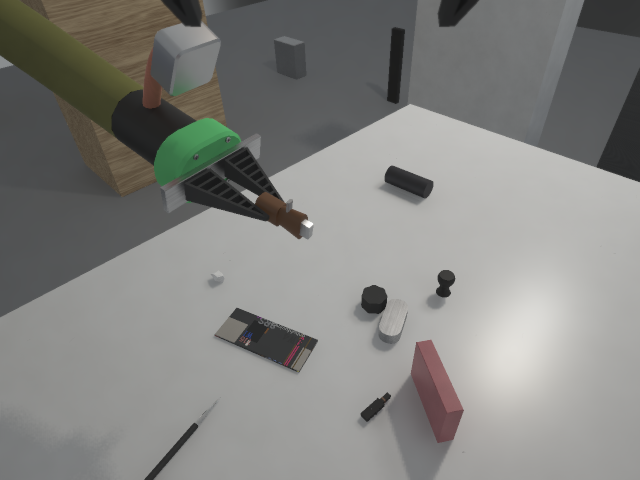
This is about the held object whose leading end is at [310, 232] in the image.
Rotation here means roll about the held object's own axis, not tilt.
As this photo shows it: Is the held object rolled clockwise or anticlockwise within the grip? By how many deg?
0 degrees

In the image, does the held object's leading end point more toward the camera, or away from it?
Toward

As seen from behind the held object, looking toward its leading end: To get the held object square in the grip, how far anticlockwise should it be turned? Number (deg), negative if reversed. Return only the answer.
0
